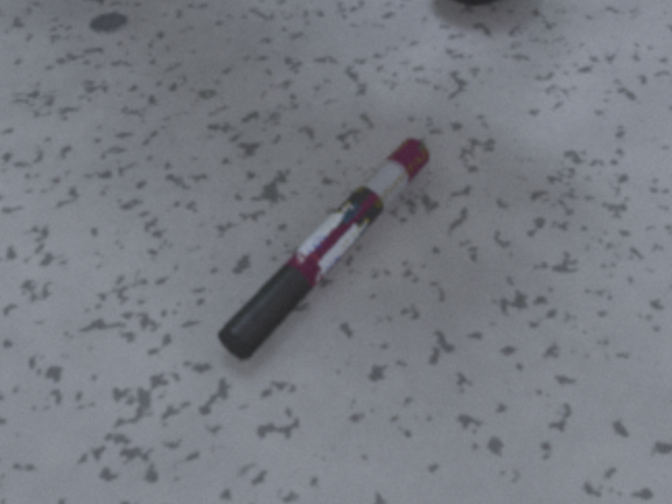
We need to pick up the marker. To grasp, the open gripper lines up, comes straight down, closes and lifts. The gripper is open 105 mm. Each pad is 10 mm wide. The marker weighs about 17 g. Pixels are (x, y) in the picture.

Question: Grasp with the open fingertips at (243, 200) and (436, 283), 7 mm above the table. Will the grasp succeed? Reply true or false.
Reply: true
